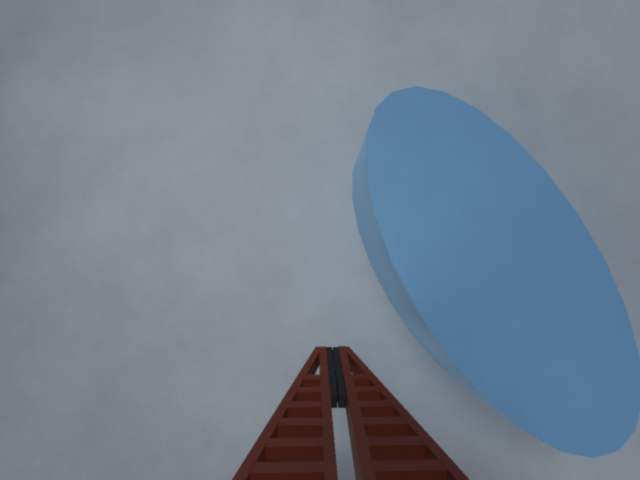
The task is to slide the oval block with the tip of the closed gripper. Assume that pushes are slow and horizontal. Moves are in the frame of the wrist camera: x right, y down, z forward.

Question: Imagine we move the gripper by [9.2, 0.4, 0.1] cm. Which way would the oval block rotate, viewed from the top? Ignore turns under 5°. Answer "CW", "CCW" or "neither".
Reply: CCW
